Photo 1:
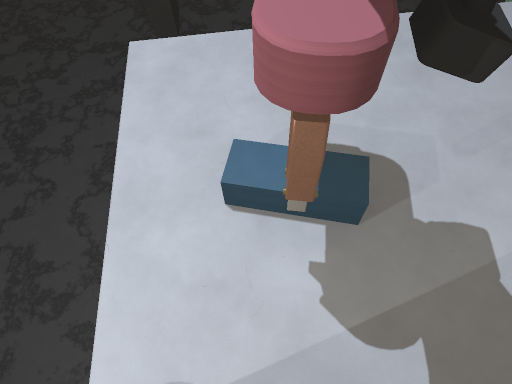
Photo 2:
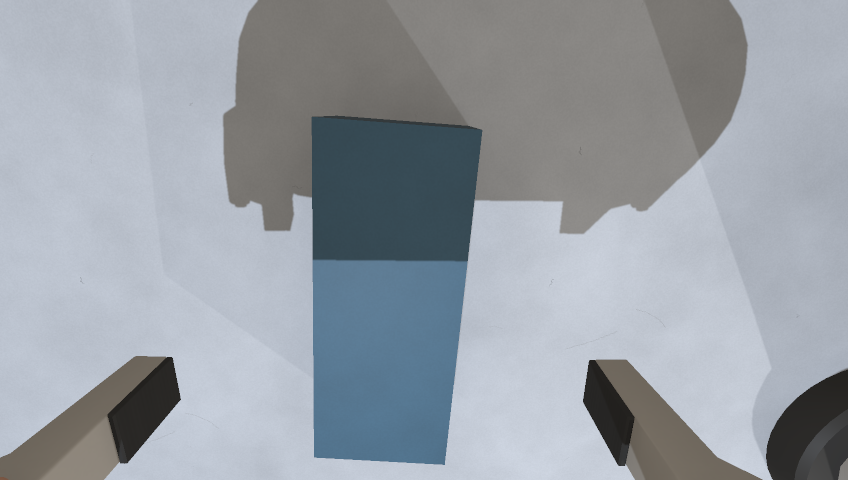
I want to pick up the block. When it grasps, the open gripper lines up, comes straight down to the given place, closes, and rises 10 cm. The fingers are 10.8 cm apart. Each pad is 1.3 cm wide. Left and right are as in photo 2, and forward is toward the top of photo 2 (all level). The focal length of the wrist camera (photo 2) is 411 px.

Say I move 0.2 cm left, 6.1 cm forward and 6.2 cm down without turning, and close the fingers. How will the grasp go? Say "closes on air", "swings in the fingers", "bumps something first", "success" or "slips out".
success

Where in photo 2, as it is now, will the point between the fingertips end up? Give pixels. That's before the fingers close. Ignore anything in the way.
[387, 130]
